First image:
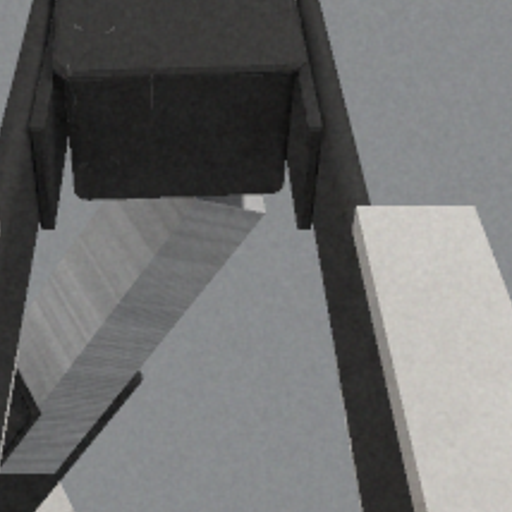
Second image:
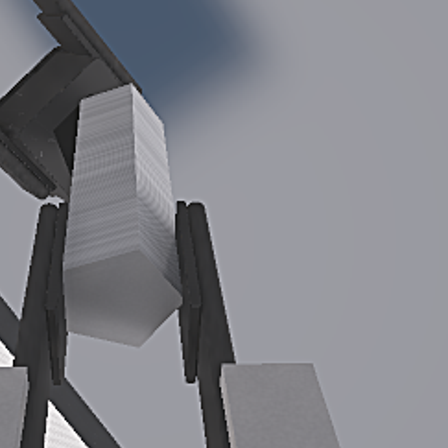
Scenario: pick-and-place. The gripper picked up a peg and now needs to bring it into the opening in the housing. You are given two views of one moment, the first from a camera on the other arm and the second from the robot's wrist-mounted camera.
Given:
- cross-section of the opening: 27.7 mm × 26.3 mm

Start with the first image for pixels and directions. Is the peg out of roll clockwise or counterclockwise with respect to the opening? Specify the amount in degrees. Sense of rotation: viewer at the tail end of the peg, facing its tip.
Clockwise, 15.8°
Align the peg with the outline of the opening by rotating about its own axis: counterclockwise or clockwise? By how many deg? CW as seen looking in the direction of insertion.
Counterclockwise, 15.8°
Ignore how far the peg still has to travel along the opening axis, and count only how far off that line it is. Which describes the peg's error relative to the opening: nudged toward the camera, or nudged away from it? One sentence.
It's nudged toward the camera.
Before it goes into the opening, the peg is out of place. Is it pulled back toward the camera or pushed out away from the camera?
Pulled back
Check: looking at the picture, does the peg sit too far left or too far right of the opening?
Too far right
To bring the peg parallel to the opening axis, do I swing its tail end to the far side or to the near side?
Far side
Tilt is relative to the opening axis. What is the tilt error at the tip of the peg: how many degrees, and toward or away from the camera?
9.4° away from the camera
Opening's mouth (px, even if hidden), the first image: x=174, y=125
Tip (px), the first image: x=211, y=163
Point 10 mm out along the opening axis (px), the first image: x=174, y=163
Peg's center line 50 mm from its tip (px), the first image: x=90, y=324
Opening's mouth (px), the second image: x=92, y=138
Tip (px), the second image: x=118, y=124
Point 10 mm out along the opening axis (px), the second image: x=106, y=144
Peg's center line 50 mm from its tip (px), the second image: x=118, y=206
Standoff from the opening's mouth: 8.9 mm
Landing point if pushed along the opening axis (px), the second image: x=105, y=119
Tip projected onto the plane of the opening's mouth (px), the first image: x=213, y=129
